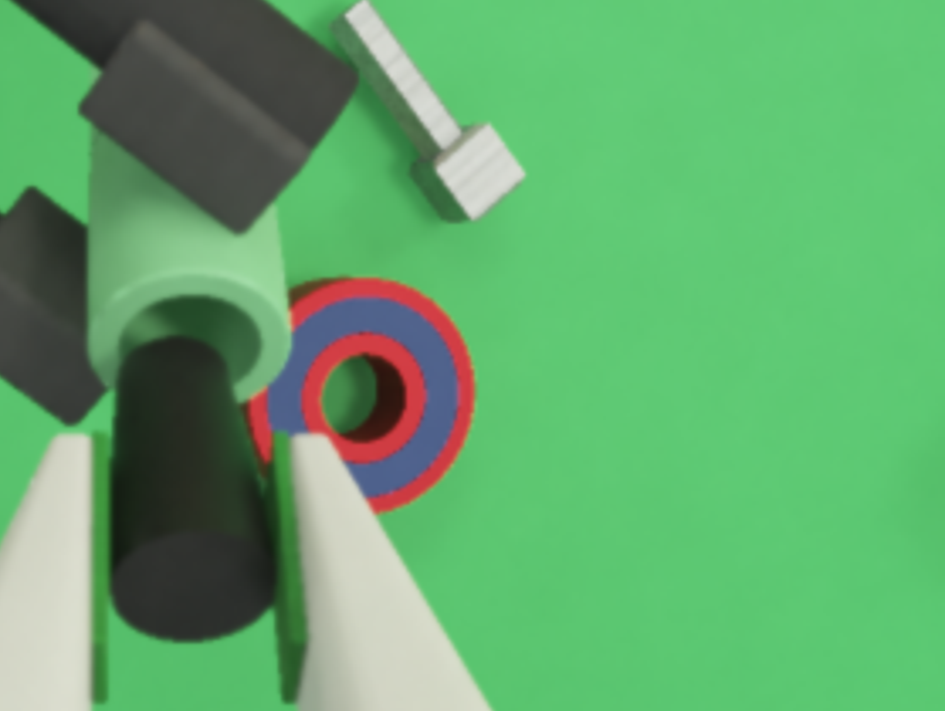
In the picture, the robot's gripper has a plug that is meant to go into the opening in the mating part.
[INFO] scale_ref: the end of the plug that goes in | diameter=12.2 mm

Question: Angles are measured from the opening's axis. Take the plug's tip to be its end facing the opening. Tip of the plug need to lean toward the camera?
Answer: Yes
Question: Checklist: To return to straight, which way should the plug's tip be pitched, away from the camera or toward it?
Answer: The tip should be pitched 4° toward the camera.
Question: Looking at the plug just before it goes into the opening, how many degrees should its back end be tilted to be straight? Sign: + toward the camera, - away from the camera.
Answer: -4°
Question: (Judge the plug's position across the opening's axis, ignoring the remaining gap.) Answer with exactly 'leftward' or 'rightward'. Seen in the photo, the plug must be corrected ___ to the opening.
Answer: rightward
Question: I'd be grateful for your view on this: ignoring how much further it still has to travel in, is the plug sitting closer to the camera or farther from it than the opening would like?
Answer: farther
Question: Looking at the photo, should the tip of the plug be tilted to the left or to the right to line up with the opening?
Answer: To the right.
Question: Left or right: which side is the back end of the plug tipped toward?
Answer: Right
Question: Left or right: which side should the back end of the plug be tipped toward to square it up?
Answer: Left
